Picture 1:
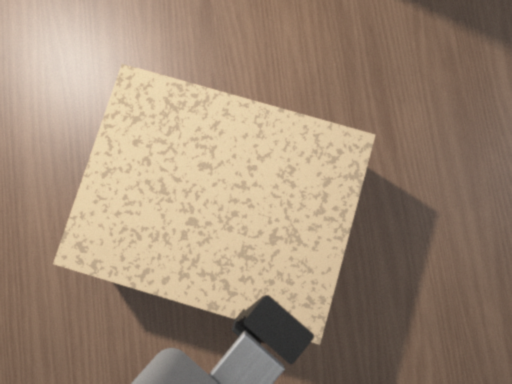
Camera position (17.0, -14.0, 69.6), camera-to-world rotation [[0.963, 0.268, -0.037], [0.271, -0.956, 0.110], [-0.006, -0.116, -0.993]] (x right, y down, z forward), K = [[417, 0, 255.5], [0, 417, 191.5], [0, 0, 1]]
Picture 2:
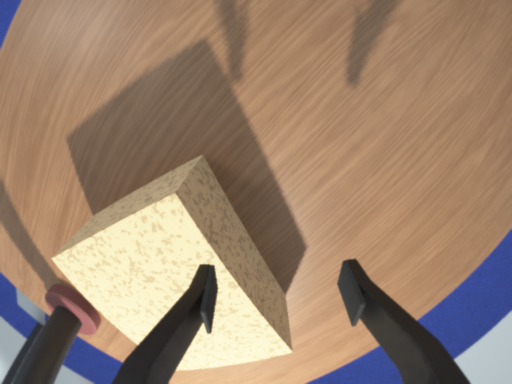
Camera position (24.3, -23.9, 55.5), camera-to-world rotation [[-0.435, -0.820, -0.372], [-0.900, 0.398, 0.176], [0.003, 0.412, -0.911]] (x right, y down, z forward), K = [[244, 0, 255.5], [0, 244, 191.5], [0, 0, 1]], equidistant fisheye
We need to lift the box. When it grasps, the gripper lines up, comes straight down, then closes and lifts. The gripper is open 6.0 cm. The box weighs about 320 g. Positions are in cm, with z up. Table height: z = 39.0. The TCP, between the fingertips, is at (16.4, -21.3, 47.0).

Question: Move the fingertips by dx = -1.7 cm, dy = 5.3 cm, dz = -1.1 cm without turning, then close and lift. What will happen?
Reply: The fingers miss it, and close on air.

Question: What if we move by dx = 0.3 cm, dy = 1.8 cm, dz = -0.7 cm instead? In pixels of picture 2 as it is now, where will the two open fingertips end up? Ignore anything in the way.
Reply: (186, 272) and (301, 272)

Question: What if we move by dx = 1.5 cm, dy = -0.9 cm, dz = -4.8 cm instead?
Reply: (227, 201) and (324, 199)

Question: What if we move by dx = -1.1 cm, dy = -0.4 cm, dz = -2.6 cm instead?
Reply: (237, 256) and (337, 252)

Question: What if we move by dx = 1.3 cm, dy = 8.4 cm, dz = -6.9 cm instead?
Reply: (135, 234) and (203, 236)

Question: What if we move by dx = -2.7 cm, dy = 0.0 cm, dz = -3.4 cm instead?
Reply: (244, 267) and (335, 263)

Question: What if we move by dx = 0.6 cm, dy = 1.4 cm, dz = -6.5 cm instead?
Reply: (207, 211) and (292, 210)

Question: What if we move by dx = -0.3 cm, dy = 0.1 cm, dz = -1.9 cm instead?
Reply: (222, 258) and (330, 254)

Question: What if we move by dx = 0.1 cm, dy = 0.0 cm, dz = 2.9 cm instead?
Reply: (207, 324) and (356, 317)
